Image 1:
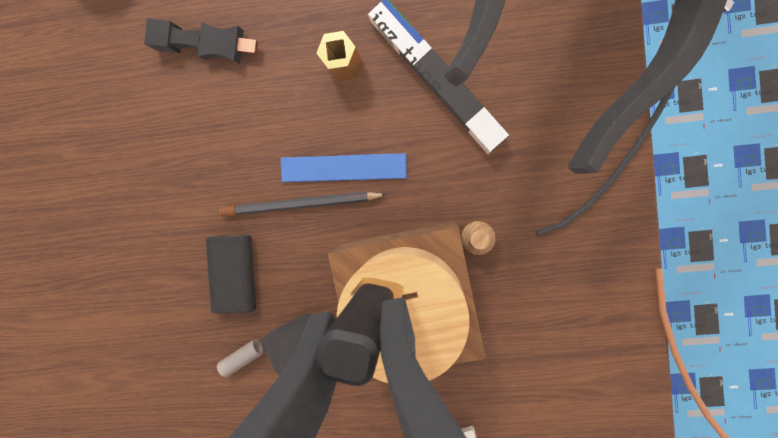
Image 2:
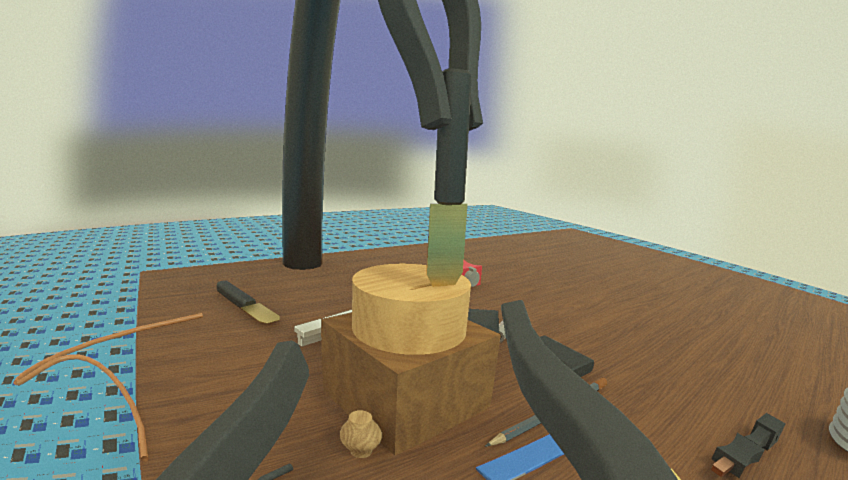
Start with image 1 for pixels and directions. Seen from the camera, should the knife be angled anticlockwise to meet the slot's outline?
Yes
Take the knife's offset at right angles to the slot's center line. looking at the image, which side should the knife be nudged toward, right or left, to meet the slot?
right
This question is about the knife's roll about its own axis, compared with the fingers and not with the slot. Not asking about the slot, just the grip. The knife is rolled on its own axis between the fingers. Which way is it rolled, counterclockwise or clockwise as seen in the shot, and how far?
Clockwise, 23.5°
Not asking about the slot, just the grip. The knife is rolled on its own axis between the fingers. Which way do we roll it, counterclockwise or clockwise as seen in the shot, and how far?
Counterclockwise, 23.5°
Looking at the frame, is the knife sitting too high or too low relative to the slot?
Too high
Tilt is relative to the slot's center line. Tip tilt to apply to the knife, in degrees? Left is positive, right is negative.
-1.7°
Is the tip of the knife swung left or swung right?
It's swung left.
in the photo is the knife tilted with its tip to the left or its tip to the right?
left
